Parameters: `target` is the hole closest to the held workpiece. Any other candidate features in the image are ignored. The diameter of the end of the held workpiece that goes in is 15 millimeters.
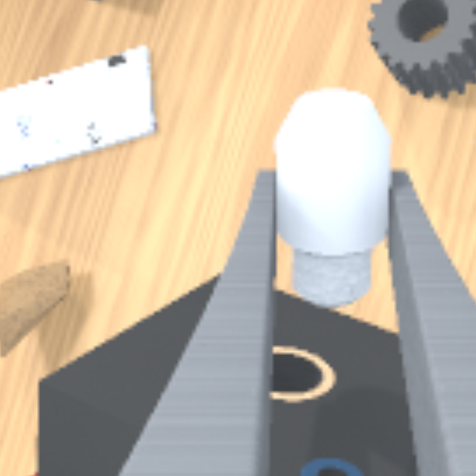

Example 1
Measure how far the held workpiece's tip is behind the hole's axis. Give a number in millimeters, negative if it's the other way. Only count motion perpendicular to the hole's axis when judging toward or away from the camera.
-1.8

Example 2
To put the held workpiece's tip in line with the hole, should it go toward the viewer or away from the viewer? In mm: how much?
Away, 1.8 mm

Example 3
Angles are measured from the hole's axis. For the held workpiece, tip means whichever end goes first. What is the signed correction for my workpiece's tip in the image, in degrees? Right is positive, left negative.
-6°

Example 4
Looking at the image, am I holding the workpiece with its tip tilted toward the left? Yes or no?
No

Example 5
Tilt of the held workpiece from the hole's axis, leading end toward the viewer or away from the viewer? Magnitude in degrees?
Away, 4°

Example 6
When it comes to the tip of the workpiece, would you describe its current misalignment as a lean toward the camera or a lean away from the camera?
Away

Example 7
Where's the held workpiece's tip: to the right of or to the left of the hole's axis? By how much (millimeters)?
Right, 6.9 mm

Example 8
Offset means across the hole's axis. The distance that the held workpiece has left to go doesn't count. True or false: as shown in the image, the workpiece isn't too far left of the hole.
True
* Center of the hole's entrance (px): (285,372)
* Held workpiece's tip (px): (331,293)
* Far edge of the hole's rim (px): (288,353)
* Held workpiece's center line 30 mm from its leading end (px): (333,148)
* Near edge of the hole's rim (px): (281,393)
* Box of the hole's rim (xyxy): [246, 352, 323, 394]
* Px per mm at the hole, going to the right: 5.0
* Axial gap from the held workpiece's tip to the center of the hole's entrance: 19.8 mm
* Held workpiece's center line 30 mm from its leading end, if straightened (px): (350,145)
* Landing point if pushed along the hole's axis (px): (319,382)
